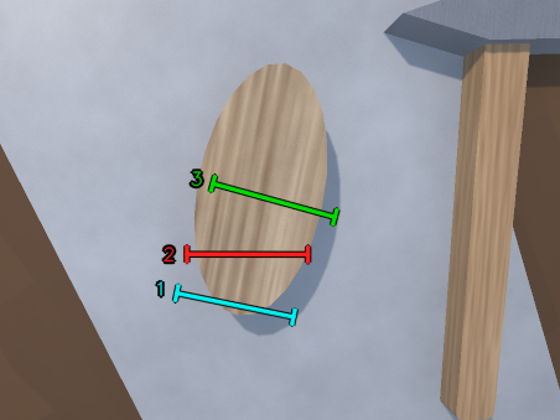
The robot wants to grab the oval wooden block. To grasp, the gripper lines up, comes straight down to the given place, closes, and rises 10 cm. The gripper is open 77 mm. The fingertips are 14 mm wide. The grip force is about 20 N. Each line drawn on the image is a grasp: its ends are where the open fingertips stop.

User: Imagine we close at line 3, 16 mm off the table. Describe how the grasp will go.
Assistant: A finger hits the oval wooden block on the way in.
